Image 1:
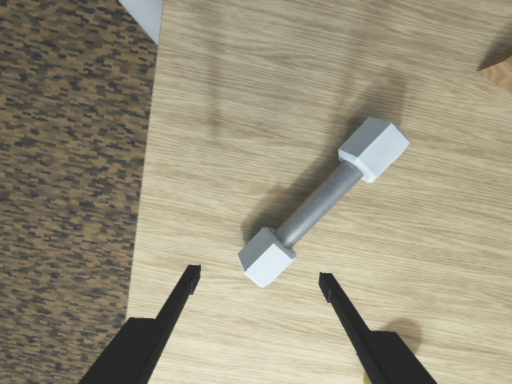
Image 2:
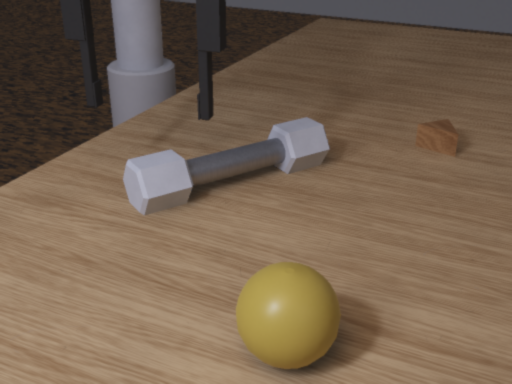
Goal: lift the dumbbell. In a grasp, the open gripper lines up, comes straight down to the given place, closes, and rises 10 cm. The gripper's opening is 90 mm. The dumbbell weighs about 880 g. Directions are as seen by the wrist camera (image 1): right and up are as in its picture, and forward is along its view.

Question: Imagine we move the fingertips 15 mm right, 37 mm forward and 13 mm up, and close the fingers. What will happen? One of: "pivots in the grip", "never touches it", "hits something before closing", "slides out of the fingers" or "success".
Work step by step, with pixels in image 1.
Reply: Open fingertips: (227, 242) and (323, 248)
Their height above the table: 39 mm
Way in: clear.
The fingers overlap it by 2 mm from their tips.
They meet a corner or a slope.
That's too steep for friction to hold.
Answer: slides out of the fingers

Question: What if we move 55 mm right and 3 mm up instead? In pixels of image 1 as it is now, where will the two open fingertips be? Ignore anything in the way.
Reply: (273, 266) and (390, 273)

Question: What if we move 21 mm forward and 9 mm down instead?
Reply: (207, 272) and (311, 278)

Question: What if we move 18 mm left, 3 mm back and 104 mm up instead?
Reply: (175, 132) and (295, 140)
